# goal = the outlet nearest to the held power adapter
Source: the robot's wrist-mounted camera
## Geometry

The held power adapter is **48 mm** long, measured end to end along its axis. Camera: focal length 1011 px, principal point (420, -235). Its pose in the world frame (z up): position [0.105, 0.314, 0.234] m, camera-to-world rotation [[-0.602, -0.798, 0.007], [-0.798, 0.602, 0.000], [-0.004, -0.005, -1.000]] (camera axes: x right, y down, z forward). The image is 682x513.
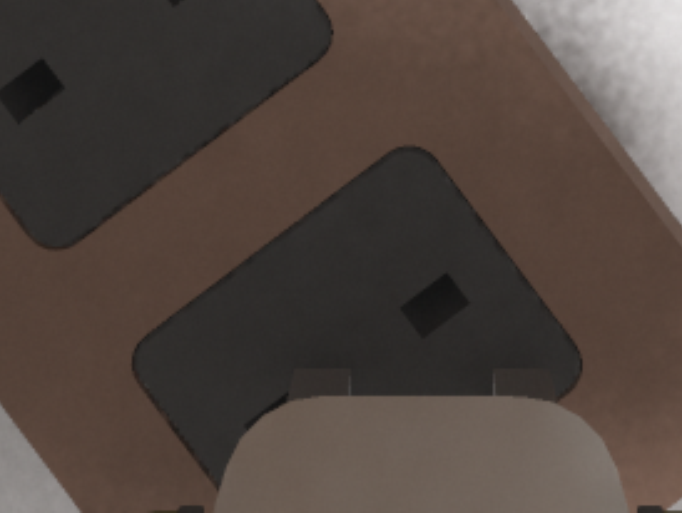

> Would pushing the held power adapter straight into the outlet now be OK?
No. Turn the held power adapter 37 deg counterclockwise, as seen from its rear end. Move the held power adapter 7.4 mm left and 0.9 mm closer to the camera. Then guide it straight in.
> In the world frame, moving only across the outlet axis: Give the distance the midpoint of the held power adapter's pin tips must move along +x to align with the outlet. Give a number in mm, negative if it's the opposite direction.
5.5
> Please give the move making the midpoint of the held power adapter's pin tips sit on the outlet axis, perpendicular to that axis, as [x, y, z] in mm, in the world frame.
[5.5, 5.1, 0.0]
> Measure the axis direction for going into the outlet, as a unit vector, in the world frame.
[0.00, 0.00, -1.00]
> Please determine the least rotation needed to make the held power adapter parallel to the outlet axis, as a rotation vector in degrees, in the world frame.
[-1, -2, 0]
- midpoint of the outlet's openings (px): (356, 364)
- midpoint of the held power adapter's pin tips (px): (422, 384)
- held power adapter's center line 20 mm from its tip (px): (421, 509)
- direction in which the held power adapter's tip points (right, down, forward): [0.00, 0.04, 1.00]
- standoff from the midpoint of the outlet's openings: 1.5 mm
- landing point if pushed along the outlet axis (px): (422, 376)
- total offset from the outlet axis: 7.5 mm
